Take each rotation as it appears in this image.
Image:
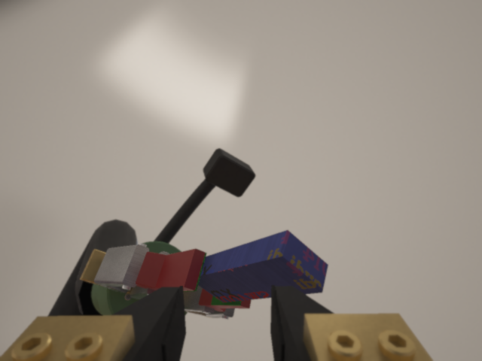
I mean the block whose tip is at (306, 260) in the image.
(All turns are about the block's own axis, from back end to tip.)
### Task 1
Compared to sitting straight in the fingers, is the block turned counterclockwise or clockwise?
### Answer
clockwise
